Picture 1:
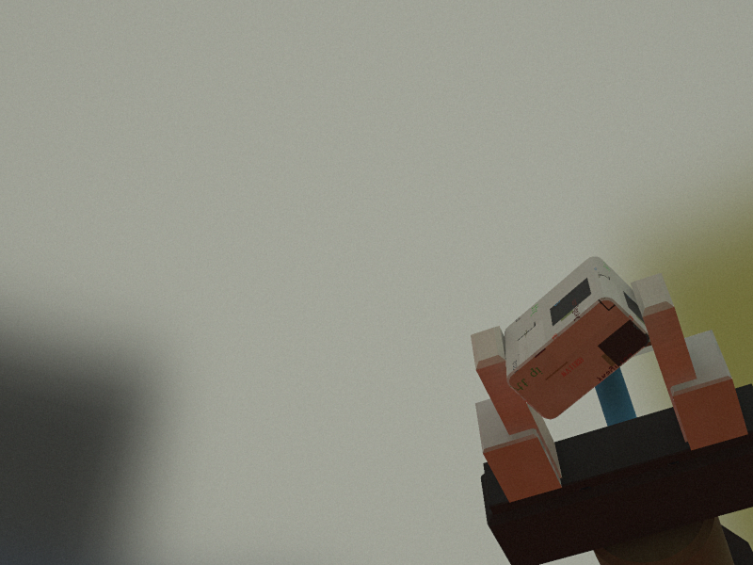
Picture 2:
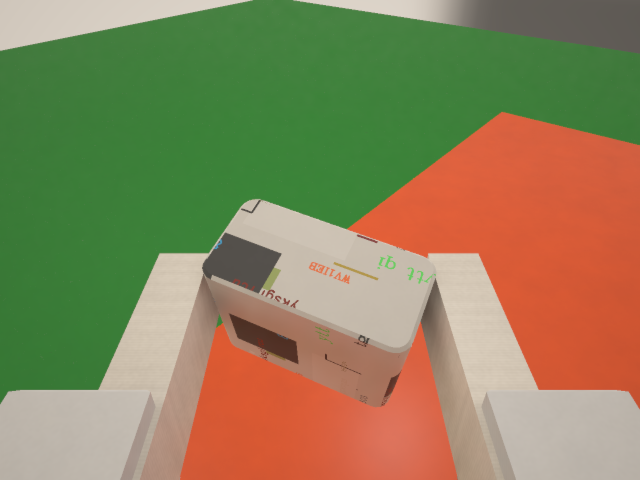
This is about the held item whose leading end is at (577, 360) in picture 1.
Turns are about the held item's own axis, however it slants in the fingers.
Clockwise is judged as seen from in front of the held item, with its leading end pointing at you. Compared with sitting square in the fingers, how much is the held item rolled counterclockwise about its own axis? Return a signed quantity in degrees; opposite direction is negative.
23.8

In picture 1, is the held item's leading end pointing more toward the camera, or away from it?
toward
